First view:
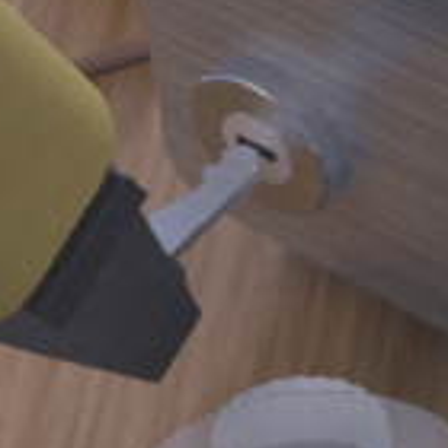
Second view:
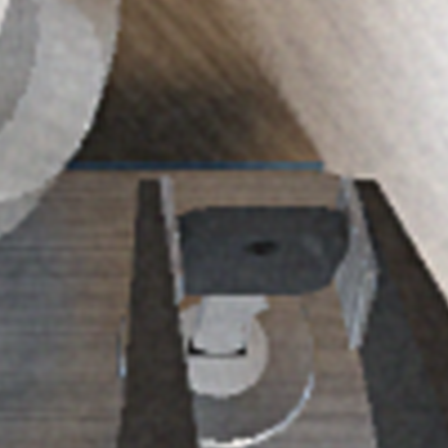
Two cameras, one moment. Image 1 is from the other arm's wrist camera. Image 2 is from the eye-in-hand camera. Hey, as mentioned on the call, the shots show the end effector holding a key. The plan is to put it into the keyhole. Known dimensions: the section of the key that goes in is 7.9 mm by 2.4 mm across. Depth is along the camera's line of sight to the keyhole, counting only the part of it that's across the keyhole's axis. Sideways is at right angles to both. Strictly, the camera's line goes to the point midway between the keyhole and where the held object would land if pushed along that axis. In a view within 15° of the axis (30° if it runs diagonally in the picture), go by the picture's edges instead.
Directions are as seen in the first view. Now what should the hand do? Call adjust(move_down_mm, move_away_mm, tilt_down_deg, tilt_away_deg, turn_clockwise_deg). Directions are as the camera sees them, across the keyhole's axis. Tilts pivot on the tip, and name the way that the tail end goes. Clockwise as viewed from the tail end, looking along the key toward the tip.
adjust(0.1, 0.0, 0, 0, 0)
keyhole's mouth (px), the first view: (256, 148)
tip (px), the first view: (251, 152)
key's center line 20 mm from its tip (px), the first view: (171, 229)
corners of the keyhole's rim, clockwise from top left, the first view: (236, 132), (276, 153), (277, 165), (237, 144)
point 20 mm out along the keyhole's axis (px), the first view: (176, 224)
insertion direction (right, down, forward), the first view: [0.61, -0.64, 0.47]
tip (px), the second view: (219, 345)
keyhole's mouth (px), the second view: (217, 347)
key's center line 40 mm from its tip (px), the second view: (260, 237)
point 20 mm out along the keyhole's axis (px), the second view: (236, 299)
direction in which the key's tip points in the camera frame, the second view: [0.00, 0.43, 0.90]
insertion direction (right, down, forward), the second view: [0.00, 0.42, 0.91]
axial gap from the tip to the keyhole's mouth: 1.2 mm
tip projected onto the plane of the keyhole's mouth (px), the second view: (218, 347)
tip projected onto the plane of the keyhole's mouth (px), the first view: (256, 148)
